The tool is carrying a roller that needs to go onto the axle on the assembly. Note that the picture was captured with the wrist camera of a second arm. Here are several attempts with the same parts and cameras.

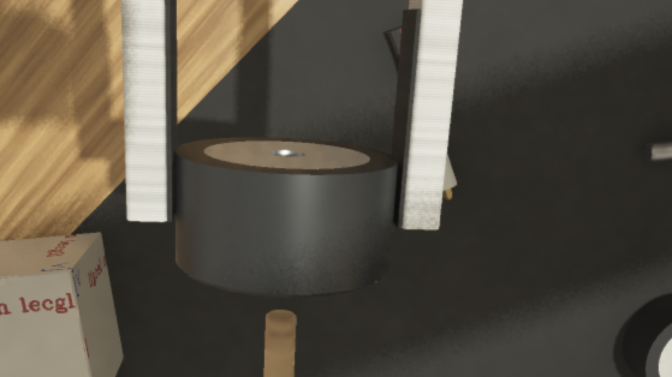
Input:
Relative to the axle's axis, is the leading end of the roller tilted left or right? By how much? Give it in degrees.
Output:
0 deg

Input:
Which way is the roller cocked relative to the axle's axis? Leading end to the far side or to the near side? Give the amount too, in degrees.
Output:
0 deg

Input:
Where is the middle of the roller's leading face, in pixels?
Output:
(283, 262)

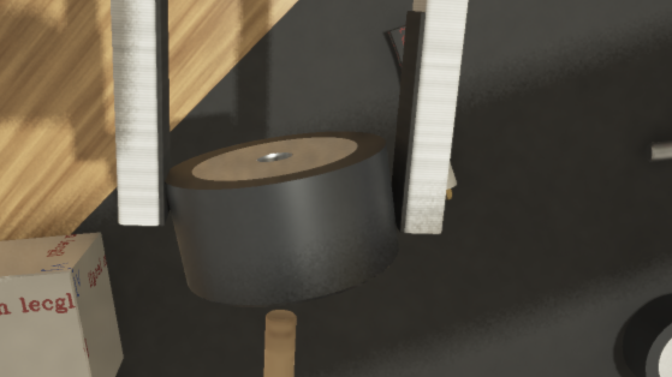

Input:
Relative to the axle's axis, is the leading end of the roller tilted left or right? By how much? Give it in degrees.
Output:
Right, 12 deg

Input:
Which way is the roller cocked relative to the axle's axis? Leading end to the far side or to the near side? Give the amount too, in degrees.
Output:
Far side, 3 deg

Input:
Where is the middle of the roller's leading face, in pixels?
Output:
(293, 264)

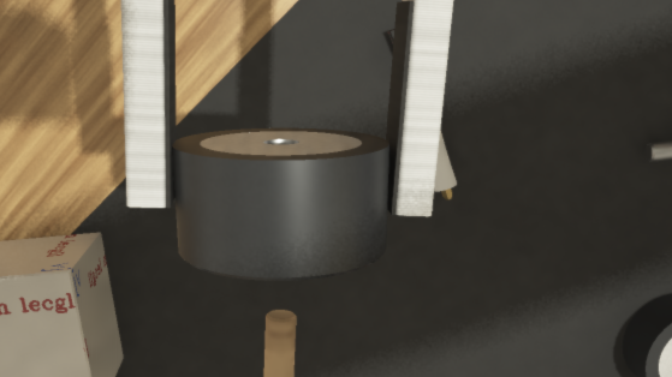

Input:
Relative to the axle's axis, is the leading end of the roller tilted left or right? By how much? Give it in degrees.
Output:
Right, 3 deg

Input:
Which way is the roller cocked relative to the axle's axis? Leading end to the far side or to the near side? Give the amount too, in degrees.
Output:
0 deg

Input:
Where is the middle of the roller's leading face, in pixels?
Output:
(283, 249)

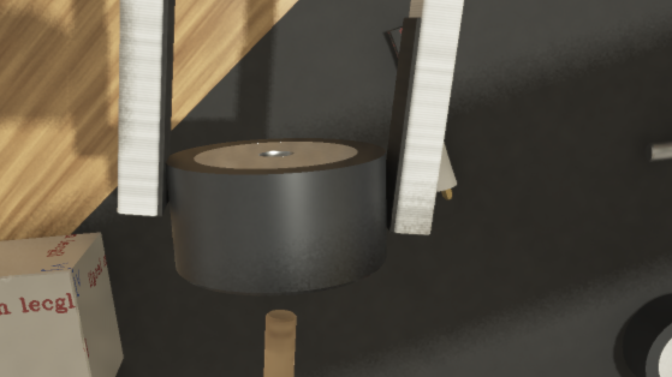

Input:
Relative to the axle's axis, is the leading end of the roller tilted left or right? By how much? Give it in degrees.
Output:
Right, 5 deg

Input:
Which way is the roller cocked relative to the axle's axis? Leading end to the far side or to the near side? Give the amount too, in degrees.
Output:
0 deg

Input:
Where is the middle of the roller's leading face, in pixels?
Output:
(282, 261)

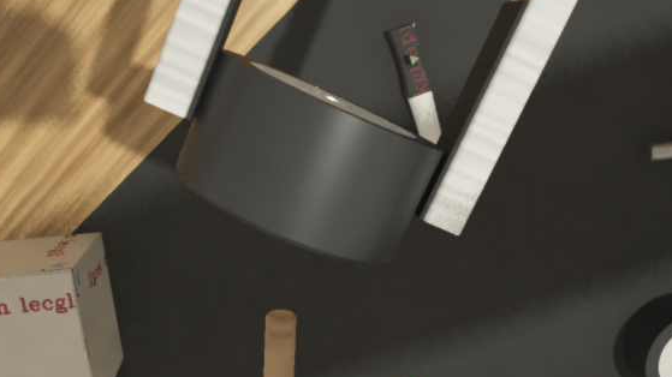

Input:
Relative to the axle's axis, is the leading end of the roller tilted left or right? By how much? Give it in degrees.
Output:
Left, 21 deg

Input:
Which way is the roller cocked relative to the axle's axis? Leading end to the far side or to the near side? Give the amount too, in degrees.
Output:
Near side, 1 deg

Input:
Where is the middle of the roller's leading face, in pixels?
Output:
(285, 212)

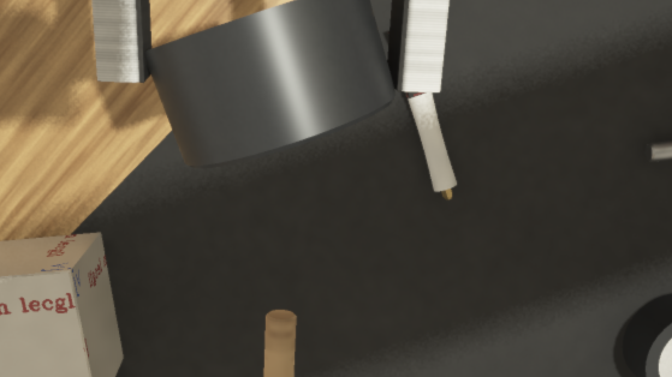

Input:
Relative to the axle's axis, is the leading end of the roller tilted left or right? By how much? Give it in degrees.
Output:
Right, 21 deg

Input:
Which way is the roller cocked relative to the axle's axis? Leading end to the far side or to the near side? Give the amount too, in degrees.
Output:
Far side, 1 deg

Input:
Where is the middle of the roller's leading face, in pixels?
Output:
(291, 130)

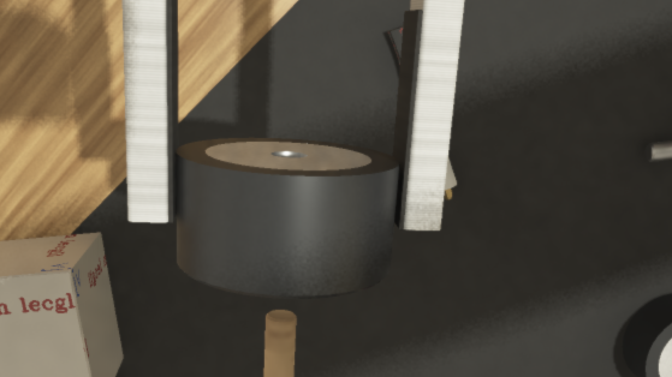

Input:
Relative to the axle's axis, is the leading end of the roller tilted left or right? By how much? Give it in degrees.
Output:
0 deg

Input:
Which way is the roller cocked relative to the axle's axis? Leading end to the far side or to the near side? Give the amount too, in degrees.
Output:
0 deg

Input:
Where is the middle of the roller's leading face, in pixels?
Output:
(284, 263)

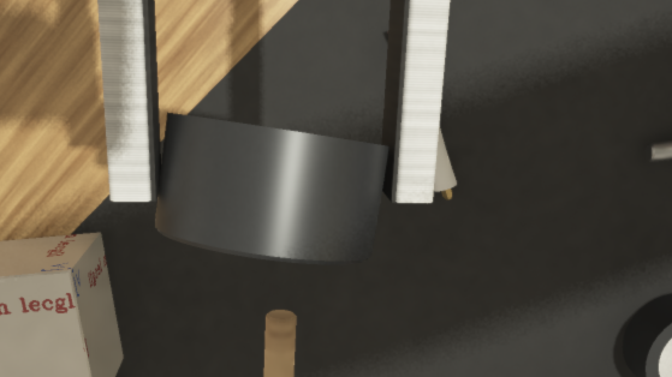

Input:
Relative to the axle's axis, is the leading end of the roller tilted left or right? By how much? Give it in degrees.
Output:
Left, 6 deg

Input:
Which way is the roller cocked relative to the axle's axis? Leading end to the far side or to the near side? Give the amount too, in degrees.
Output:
Near side, 8 deg

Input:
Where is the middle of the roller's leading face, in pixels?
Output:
(264, 242)
